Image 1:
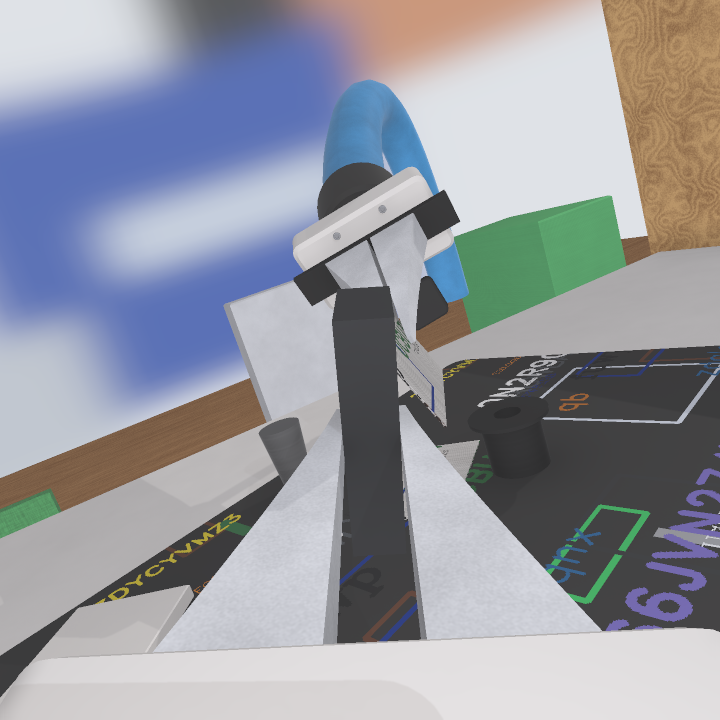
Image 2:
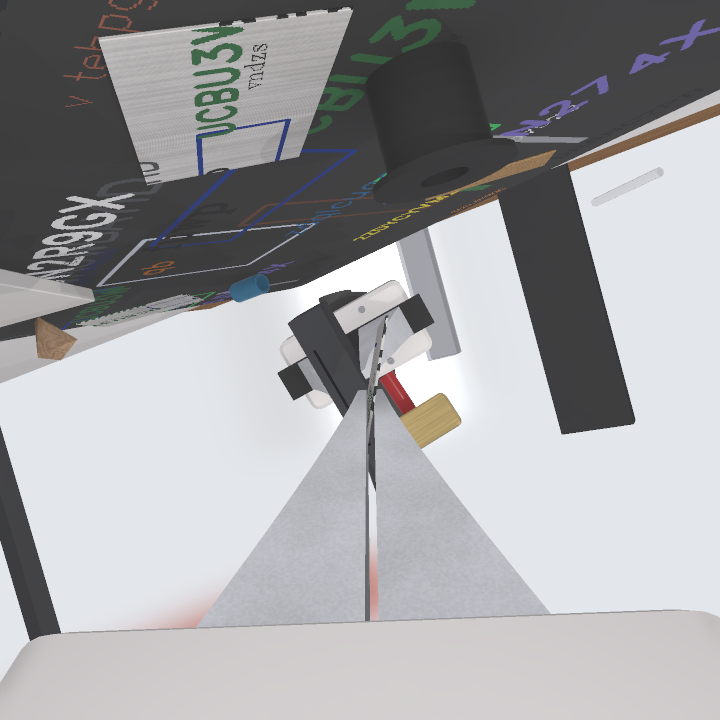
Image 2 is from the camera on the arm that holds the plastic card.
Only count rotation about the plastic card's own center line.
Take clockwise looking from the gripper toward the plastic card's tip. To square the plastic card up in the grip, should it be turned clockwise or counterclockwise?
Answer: Counterclockwise

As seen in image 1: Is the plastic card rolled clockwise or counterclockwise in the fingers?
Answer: Counterclockwise
